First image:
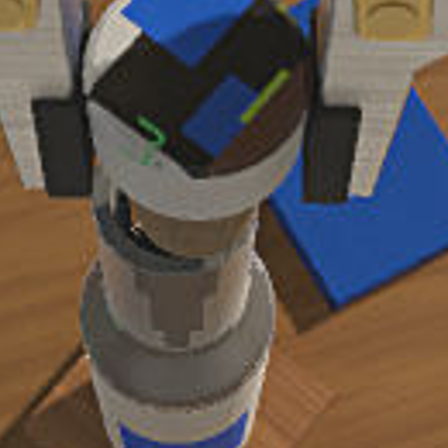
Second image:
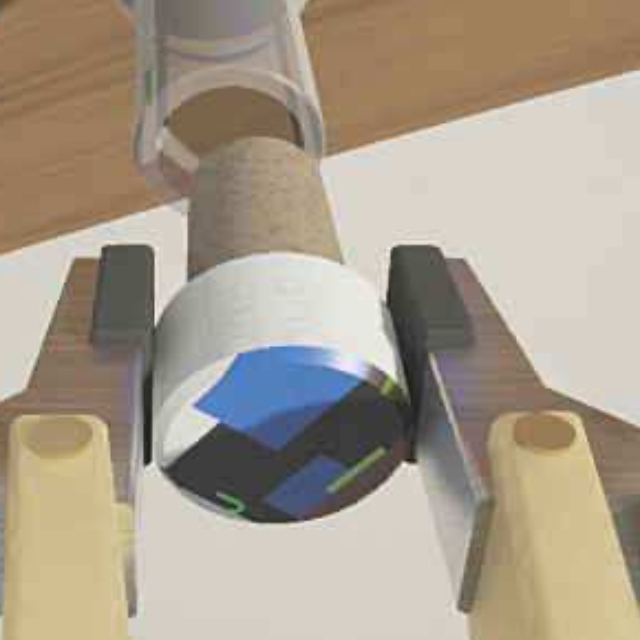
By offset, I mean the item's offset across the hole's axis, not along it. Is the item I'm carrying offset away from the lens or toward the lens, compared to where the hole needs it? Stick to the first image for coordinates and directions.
It's offset toward the lens.
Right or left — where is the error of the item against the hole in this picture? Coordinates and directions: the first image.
Right
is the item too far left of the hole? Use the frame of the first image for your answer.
no
